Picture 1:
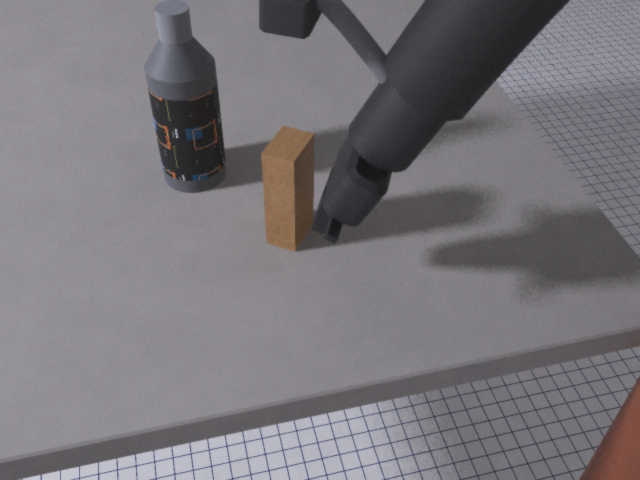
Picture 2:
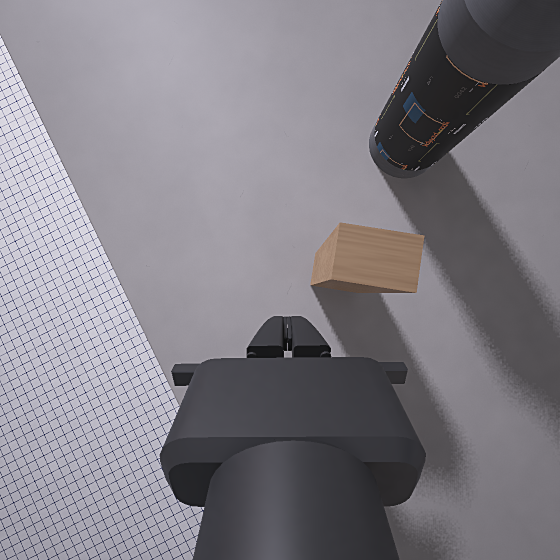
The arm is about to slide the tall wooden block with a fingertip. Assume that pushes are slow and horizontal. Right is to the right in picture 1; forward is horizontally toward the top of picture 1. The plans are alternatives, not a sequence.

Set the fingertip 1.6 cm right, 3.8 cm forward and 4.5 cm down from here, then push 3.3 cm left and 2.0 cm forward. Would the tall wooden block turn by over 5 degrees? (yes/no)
yes

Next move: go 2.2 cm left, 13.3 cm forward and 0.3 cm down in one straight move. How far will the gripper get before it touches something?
About 4.5 cm

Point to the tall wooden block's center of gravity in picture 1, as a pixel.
[289, 190]

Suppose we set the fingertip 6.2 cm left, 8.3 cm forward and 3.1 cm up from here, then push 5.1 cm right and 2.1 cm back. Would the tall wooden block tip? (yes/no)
yes

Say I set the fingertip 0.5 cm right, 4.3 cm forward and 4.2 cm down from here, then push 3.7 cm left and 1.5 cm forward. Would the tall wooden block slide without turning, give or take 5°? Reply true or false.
false

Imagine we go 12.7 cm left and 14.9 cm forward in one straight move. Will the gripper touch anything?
Yes.
